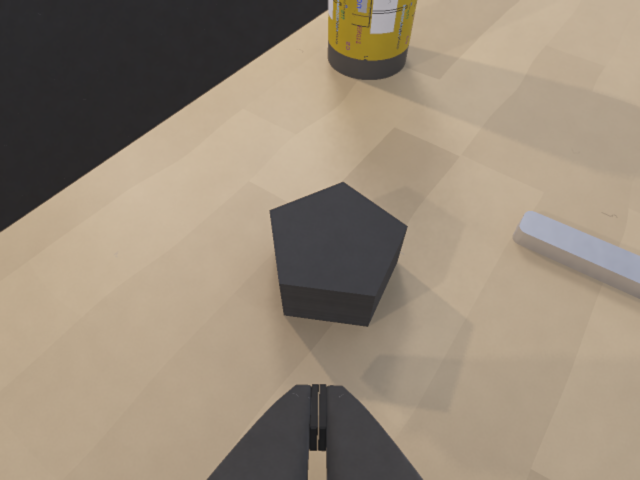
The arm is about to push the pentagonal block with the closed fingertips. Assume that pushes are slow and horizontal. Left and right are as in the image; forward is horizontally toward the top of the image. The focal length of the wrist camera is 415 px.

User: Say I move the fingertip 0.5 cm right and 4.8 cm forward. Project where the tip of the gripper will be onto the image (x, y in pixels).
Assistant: (331, 275)

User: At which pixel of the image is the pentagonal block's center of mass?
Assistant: (333, 254)

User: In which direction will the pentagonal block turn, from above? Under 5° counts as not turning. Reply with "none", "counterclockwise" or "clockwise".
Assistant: none
